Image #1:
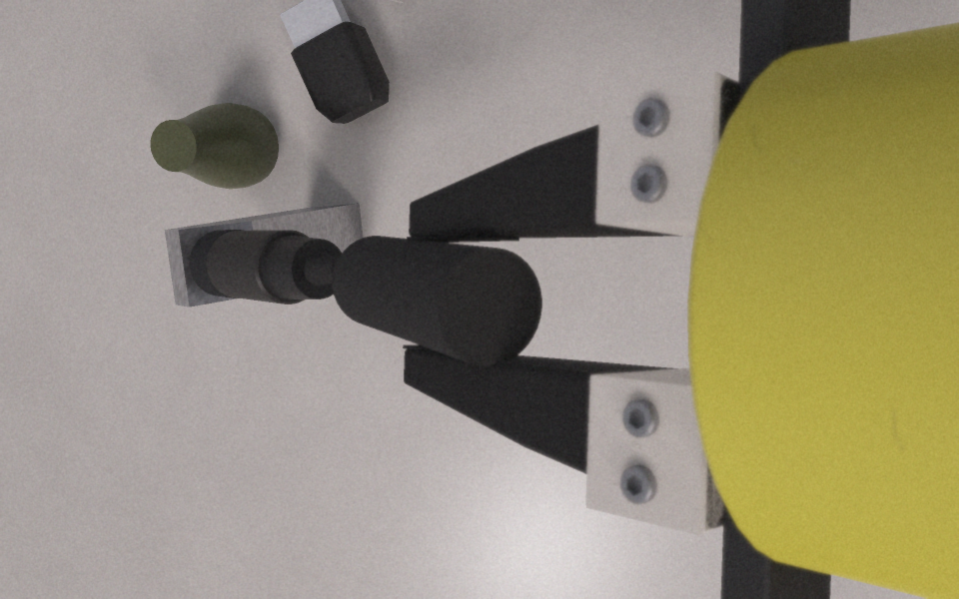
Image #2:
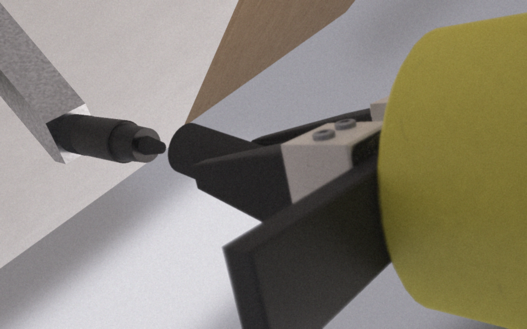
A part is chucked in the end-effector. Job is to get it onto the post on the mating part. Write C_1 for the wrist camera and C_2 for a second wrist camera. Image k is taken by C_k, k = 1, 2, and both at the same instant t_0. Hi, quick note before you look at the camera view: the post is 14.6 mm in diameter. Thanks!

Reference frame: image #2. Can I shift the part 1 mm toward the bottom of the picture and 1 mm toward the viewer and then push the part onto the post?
No. Tilt the part's rear end 9 degrees toward the top of the picture and 7 degrees toward the viewer, pivoting on its leading end. Then make that move, and push it straight on.
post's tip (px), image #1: (340, 270)
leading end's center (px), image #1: (375, 280)
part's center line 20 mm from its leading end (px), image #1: (416, 290)
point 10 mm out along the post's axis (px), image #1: (366, 271)
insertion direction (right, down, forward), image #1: [-0.64, -0.05, 0.77]
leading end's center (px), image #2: (186, 147)
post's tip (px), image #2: (161, 147)
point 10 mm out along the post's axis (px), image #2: (179, 150)
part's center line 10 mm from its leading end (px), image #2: (207, 155)
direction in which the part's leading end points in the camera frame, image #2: [-0.80, -0.28, 0.53]
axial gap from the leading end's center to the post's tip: 12 mm
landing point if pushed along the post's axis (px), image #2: (164, 144)
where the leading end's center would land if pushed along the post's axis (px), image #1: (343, 278)
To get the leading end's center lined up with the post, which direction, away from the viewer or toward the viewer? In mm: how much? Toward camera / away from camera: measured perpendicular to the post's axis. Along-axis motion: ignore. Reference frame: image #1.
toward, 1 mm
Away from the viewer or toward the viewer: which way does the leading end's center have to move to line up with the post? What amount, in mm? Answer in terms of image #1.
toward, 1 mm
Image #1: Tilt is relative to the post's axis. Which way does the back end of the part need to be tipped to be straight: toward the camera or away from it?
The back end needs to be tipped away from the camera.
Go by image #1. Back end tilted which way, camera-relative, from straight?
Toward the camera.
